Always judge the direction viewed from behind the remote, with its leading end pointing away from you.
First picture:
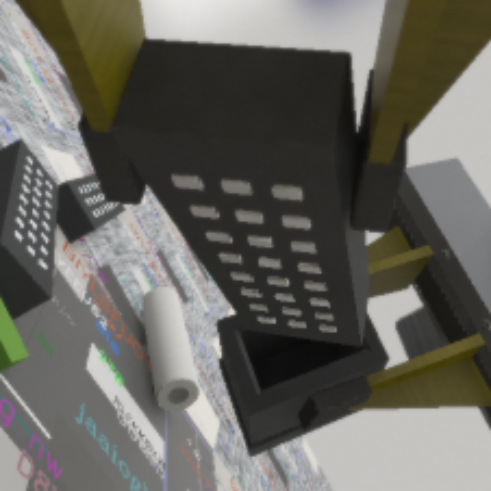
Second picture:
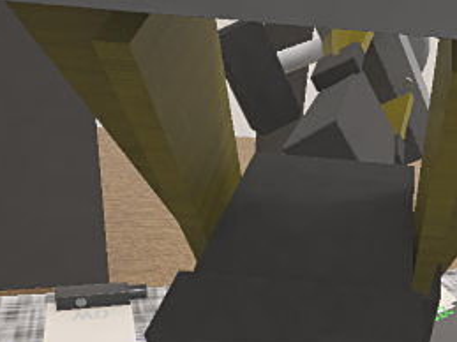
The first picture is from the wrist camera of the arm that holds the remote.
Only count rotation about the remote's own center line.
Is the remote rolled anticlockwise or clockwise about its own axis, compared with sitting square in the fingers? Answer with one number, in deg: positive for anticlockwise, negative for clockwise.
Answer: -4
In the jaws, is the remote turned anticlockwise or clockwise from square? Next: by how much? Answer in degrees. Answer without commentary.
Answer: clockwise, 4°
